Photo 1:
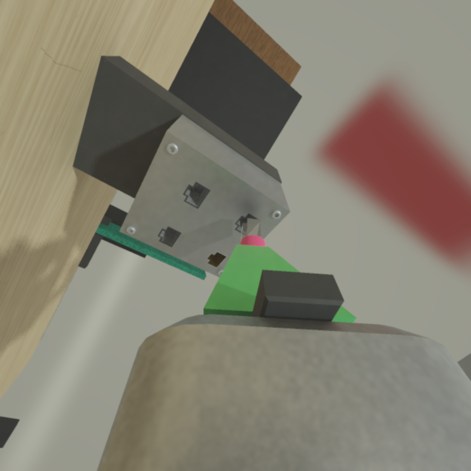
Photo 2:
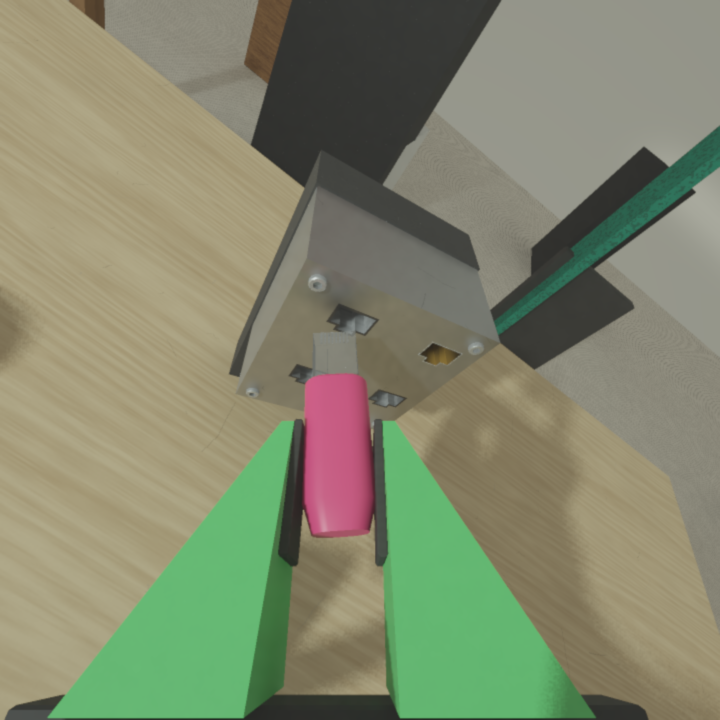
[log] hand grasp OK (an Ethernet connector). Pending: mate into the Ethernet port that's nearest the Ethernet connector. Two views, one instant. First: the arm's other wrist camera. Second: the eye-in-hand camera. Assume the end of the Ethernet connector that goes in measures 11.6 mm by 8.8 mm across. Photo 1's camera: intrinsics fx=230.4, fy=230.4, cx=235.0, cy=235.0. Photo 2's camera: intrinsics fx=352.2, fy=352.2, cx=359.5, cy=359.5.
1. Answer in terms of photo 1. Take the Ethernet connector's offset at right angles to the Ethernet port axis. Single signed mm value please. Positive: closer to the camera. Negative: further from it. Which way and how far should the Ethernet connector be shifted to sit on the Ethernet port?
-4.5
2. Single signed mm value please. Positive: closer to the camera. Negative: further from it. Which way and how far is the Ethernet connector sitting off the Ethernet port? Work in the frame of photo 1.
4.5
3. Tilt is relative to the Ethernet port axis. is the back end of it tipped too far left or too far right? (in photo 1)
left
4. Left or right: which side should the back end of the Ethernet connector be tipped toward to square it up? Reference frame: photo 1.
Right
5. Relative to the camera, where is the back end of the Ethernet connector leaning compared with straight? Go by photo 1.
Away from the camera
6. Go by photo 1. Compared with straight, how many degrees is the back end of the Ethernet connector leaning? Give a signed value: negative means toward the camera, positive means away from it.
+3°
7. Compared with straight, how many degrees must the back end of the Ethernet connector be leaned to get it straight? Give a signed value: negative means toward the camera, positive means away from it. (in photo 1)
-3°
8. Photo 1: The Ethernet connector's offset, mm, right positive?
2.6 mm
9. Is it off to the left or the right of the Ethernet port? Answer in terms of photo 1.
right
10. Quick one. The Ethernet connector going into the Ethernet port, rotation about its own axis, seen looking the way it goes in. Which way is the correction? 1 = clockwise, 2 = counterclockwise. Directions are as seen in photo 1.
1
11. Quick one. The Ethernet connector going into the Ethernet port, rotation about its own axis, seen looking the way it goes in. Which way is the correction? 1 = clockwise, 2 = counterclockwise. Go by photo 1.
1
